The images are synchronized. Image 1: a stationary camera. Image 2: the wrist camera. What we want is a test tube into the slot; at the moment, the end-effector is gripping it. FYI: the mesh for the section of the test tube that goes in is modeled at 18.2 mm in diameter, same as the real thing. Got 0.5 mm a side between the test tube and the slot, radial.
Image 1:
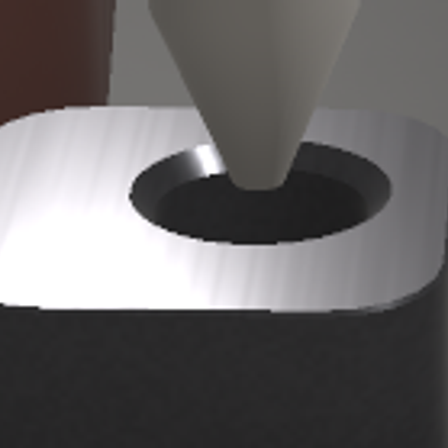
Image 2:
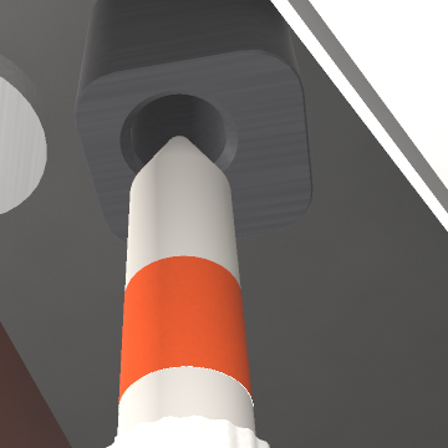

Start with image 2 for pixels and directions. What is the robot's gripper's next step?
It's lined up and straight, so slide it straight in.
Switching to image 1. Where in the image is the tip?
[258, 180]
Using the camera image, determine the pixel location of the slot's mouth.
[260, 190]
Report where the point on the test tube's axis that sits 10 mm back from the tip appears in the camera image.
[256, 73]
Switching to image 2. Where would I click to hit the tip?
[179, 145]
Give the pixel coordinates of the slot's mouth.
[178, 142]
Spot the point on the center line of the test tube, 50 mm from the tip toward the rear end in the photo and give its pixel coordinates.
[183, 332]
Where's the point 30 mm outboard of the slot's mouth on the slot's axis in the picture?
[180, 240]
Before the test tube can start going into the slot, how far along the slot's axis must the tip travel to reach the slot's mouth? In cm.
0.10 cm
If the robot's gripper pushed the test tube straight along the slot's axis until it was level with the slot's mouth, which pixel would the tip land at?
[179, 142]
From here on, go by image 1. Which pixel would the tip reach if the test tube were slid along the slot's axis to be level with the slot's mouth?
[258, 190]
